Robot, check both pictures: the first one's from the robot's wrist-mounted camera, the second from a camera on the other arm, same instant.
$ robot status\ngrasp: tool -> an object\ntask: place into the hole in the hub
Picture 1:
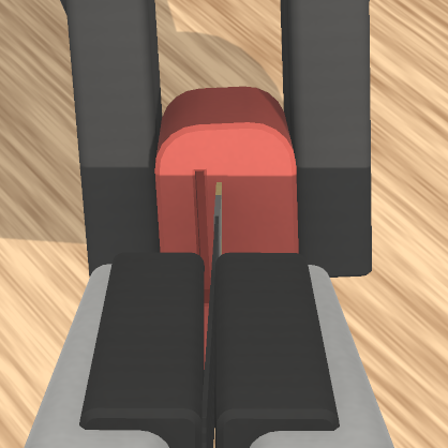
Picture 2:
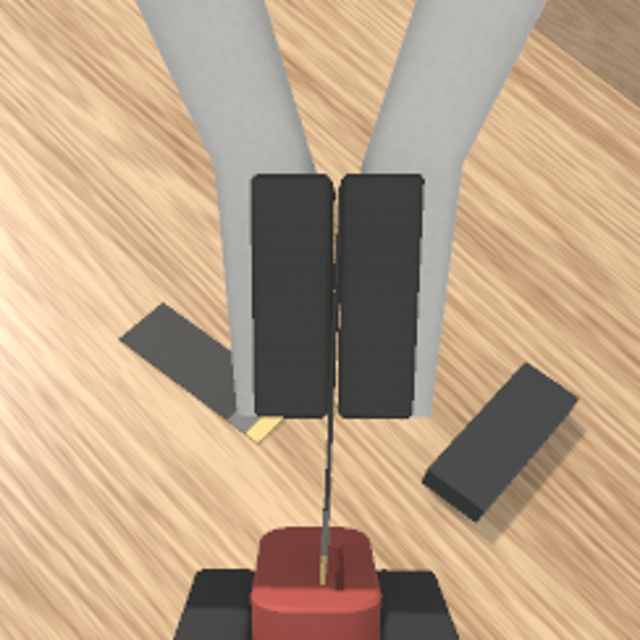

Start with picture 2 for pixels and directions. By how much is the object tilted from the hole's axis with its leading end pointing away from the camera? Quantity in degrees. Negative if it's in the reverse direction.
0
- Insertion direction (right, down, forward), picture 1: [0.00, -0.25, 0.97]
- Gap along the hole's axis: 0.2 mm
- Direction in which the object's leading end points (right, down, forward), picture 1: [0.04, -0.26, 0.97]
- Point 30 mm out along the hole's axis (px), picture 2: (341, 341)
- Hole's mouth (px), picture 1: (203, 239)
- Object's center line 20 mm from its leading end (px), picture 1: (214, 332)
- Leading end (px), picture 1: (218, 247)
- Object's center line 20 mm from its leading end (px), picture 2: (331, 418)

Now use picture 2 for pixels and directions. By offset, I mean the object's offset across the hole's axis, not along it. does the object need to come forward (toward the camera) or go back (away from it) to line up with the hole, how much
forward, 1.0 mm

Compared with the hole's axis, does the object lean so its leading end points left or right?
Left
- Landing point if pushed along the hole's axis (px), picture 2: (324, 564)
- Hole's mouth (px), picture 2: (337, 566)
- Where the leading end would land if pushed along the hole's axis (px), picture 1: (218, 246)

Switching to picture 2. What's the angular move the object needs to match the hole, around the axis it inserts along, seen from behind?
3 degrees counterclockwise
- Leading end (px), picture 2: (324, 562)
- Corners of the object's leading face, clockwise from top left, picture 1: (216, 182), (222, 182), (221, 310), (215, 310)
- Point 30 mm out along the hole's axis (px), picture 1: (201, 375)
